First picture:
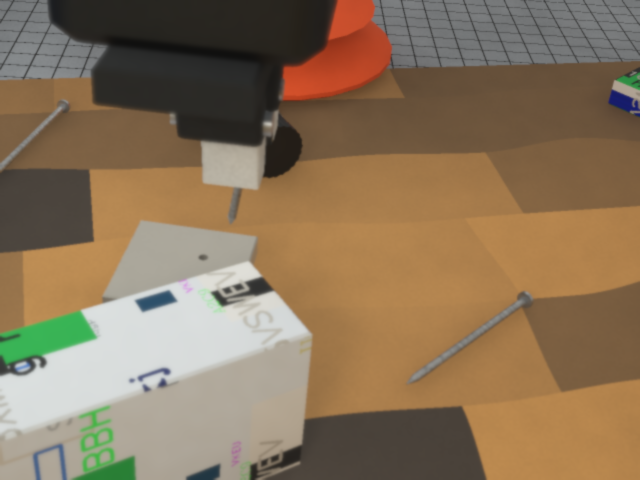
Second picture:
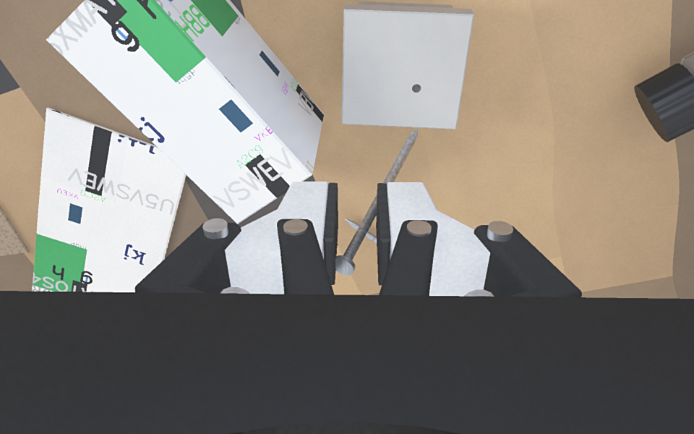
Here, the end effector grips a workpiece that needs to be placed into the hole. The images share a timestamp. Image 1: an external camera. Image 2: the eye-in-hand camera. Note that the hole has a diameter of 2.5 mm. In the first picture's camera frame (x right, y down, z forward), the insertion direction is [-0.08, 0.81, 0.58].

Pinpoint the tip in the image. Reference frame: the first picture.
[230, 224]
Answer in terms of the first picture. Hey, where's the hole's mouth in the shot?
[203, 257]
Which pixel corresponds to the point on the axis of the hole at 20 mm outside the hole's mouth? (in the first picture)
[203, 192]
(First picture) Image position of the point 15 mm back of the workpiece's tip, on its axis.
[237, 189]
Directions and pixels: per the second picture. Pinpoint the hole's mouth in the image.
[416, 88]
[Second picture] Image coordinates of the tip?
[417, 129]
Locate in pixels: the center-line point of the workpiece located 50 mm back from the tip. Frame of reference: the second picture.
[346, 260]
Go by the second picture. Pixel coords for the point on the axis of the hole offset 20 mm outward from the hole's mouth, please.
[421, 118]
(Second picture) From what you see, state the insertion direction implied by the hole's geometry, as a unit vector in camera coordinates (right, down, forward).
[0.05, -0.57, 0.82]
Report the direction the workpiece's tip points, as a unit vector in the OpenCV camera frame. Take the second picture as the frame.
[0.38, -0.65, 0.66]
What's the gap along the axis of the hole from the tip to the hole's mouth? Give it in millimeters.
12 mm
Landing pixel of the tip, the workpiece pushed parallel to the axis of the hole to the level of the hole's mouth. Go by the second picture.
[414, 111]
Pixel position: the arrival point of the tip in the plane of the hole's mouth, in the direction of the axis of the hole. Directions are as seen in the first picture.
[229, 260]
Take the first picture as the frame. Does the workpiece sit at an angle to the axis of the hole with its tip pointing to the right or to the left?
Left
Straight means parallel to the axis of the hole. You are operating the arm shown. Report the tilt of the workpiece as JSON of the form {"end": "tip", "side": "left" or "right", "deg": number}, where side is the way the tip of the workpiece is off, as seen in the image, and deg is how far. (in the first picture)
{"end": "tip", "side": "left", "deg": 5}
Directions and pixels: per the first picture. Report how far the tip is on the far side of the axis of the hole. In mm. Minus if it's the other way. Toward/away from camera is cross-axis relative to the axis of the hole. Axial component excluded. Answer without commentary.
-1
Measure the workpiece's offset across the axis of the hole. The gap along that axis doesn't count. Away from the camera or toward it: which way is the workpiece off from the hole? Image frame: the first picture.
toward
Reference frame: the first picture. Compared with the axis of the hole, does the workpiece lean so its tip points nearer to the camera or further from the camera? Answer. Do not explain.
Further
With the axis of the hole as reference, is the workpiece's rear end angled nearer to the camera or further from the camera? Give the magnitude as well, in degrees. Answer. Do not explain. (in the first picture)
Nearer, 21°
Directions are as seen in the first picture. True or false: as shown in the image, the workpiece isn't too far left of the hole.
True
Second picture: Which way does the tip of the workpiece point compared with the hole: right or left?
Right
